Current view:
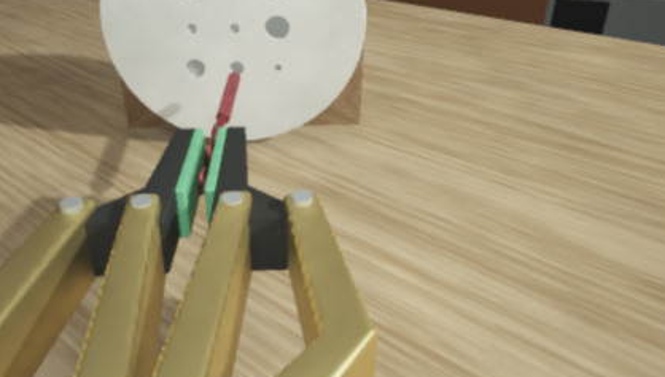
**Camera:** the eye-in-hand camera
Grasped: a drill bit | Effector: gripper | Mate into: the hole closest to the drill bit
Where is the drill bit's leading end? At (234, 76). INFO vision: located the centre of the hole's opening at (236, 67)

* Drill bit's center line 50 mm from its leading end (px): (210, 161)
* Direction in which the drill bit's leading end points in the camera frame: [0.04, -0.52, 0.85]
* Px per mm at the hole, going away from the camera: 2.4
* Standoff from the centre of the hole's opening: 9.3 mm
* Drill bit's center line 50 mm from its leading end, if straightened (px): (218, 145)
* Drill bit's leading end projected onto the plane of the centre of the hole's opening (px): (236, 67)
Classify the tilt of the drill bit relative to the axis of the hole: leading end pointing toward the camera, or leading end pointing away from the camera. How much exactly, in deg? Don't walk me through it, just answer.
Toward, 7°
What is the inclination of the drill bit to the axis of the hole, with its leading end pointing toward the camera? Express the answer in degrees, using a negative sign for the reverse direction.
7
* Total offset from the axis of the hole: 0.2 mm
